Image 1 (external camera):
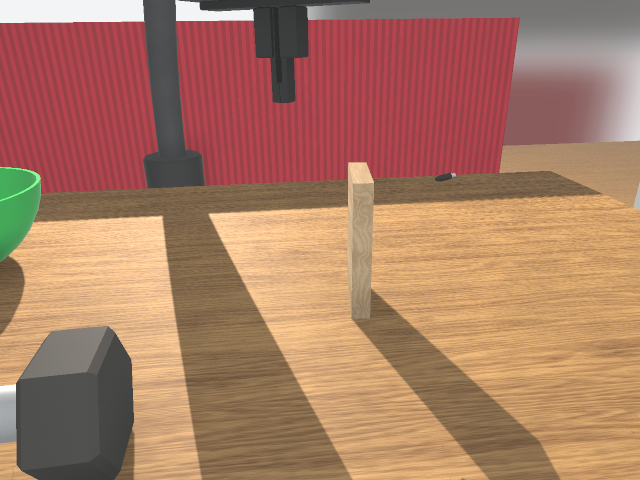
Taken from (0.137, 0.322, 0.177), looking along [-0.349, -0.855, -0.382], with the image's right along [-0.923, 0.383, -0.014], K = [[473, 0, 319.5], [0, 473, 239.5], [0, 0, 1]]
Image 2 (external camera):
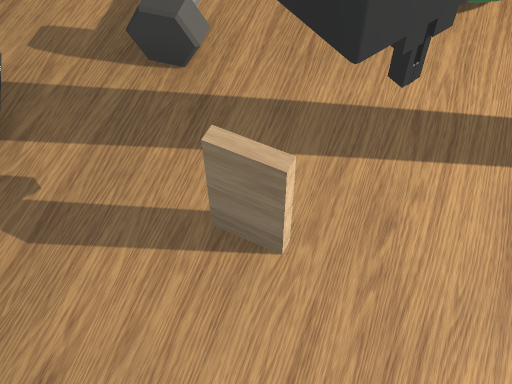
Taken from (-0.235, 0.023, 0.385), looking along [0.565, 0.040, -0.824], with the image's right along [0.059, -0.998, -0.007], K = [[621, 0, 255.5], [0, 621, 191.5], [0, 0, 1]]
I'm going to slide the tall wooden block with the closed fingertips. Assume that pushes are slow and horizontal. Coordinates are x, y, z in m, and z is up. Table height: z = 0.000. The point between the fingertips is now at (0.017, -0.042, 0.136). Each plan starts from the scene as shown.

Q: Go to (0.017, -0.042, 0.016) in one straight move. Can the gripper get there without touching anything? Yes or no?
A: No

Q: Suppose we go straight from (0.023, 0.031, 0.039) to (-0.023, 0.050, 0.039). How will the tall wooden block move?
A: It starts to tip over.

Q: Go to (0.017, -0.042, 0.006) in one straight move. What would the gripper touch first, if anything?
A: The tall wooden block
